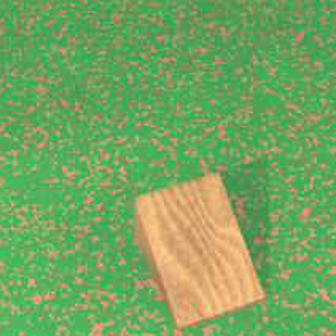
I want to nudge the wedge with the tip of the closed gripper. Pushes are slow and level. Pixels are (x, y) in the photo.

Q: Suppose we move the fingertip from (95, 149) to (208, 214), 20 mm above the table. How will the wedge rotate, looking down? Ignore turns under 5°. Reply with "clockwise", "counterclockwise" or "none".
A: clockwise
